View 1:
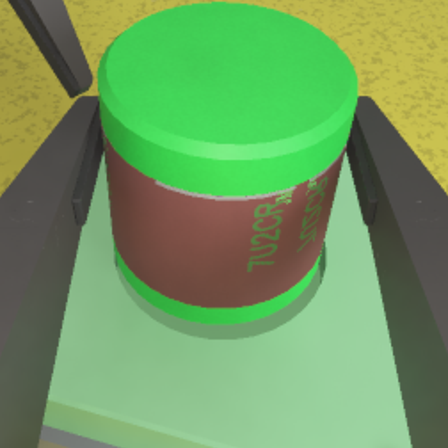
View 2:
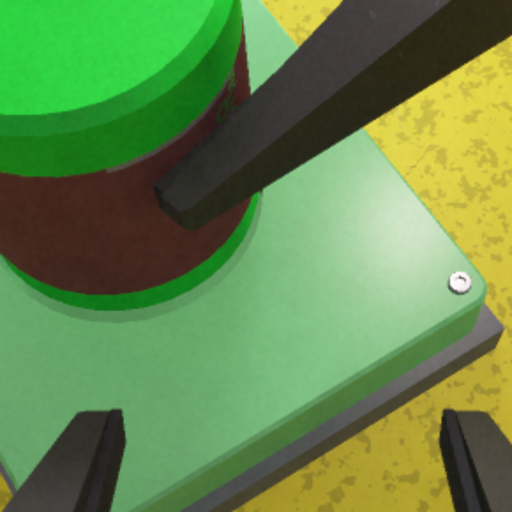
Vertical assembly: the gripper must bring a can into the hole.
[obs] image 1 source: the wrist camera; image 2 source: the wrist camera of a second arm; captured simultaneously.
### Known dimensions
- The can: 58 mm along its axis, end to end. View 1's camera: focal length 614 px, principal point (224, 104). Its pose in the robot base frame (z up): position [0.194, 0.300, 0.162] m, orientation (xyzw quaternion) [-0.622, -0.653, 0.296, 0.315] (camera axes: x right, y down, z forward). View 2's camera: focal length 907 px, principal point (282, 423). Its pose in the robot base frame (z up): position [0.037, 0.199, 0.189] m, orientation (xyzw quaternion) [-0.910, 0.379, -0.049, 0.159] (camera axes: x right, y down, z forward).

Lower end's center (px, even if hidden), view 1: (217, 236)
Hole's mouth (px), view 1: (220, 242)
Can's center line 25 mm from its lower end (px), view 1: (221, 171)
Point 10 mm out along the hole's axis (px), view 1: (222, 218)
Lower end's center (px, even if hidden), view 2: (124, 192)
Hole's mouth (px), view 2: (123, 196)
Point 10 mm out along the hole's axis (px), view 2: (114, 168)
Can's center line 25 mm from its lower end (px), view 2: (96, 114)
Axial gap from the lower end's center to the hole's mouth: 2.6 mm
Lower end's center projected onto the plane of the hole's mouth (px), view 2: (126, 199)
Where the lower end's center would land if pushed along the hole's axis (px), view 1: (217, 242)

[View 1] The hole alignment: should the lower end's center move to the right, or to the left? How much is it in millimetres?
Right, 1.0 mm

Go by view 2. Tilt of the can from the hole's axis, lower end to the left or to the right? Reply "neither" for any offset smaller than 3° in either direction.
neither
